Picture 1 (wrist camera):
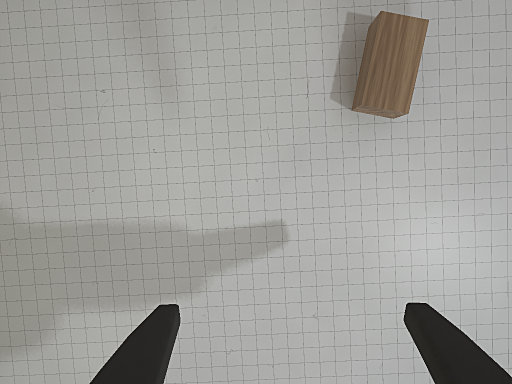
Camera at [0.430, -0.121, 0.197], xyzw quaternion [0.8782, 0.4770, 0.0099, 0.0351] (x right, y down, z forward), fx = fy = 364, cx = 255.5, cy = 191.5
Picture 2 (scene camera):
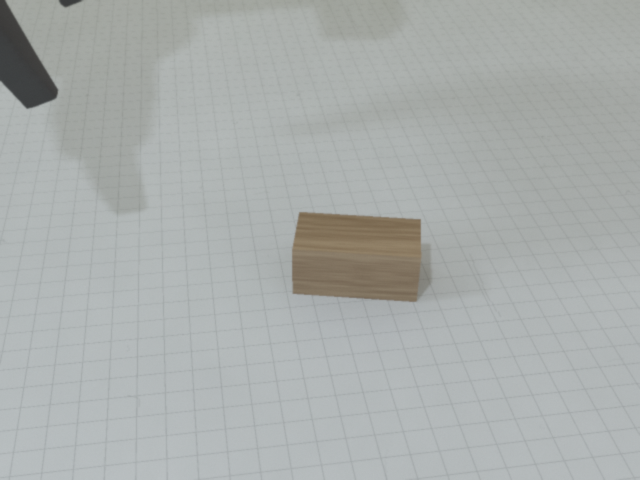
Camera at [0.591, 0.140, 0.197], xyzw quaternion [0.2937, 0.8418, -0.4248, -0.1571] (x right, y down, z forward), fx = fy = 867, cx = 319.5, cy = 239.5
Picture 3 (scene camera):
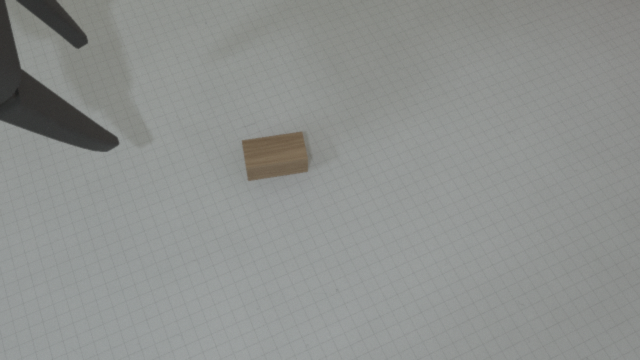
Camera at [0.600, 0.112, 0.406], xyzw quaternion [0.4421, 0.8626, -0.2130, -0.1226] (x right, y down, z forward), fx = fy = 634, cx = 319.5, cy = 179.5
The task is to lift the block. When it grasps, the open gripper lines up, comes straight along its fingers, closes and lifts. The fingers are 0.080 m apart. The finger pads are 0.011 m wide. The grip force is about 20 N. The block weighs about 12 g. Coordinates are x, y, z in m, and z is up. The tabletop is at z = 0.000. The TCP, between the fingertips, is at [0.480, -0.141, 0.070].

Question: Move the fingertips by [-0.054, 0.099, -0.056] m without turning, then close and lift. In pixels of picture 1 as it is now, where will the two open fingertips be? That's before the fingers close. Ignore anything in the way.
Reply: [311, 70] and [476, 67]

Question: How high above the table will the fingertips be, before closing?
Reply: 0.015 m

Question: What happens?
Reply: It's held firmly, and lifts cleanly.

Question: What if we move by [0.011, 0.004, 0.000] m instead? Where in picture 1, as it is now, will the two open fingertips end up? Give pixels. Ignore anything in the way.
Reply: [205, 331] and [430, 330]

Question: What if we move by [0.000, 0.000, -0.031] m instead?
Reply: [195, 285] and [377, 284]

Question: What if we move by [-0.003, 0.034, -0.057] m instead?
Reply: [256, 228] and [414, 226]
